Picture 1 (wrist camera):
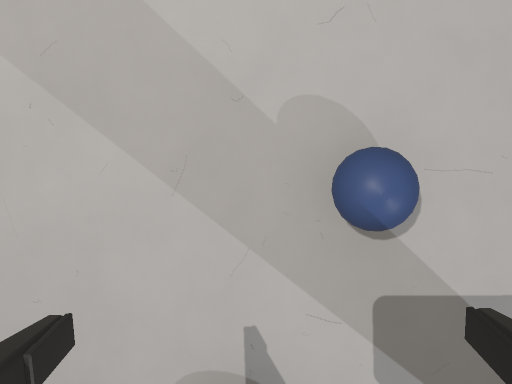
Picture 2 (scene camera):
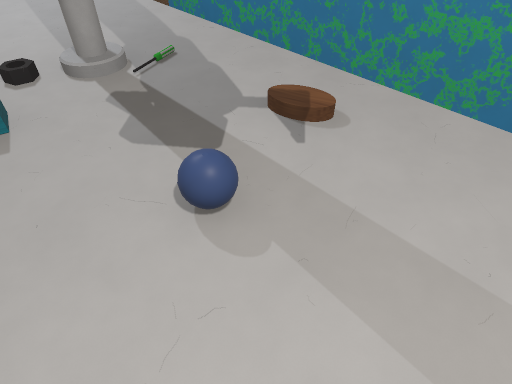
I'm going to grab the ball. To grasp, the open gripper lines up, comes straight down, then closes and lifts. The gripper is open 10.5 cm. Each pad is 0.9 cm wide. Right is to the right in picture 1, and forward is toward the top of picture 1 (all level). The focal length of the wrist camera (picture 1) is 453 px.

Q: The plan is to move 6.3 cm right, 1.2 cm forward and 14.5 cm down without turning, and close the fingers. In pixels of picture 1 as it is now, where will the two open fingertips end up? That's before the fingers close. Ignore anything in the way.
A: (283, 196) and (466, 193)

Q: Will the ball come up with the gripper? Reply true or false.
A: true
